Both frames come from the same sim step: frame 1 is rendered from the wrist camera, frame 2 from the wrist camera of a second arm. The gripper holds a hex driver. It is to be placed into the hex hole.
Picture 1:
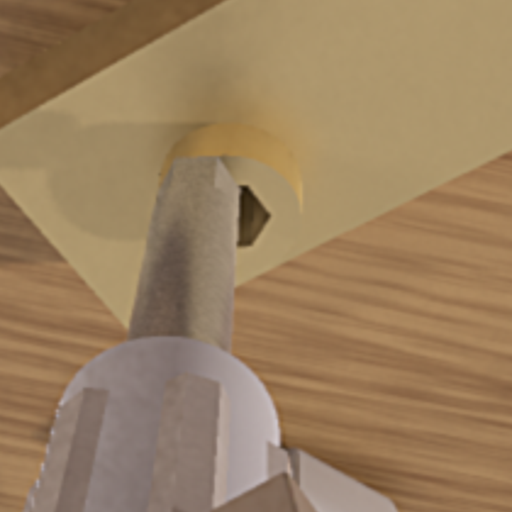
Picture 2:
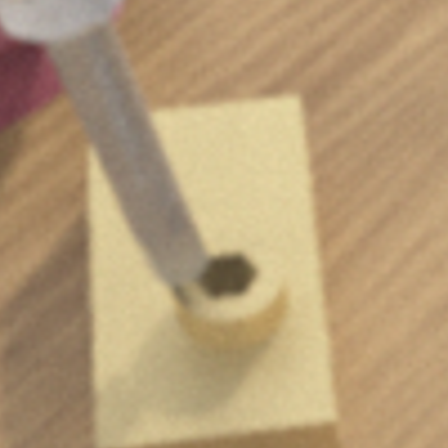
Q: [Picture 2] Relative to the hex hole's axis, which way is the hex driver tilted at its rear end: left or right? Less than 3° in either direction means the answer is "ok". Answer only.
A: left
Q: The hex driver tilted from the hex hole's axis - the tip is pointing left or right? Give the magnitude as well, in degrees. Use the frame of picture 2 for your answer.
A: 9° right
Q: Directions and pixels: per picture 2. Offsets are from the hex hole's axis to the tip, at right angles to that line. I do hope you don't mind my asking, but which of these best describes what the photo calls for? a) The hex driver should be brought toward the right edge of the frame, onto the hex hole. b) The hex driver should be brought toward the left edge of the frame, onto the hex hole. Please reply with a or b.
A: a
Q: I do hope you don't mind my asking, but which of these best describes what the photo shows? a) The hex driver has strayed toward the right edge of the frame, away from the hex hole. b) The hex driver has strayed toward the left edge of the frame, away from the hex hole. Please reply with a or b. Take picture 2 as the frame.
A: b
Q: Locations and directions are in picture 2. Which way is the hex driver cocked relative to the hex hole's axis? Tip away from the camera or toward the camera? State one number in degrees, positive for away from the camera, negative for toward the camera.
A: -8
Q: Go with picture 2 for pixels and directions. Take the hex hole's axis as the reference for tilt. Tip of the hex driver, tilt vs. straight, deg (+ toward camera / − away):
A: 8°
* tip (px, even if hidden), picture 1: (198, 188)
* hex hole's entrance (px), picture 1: (228, 217)
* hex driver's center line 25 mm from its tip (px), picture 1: (187, 281)
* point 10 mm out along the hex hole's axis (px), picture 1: (224, 266)
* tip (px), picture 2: (181, 268)
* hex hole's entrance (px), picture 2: (227, 275)
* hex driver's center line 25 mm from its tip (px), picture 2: (129, 149)
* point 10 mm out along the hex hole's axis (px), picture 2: (219, 233)
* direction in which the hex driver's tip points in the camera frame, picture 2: [0.18, 0.70, 0.69]
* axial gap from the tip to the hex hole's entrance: 2.5 mm
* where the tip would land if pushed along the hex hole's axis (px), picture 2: (183, 278)
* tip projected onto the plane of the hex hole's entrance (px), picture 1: (200, 176)
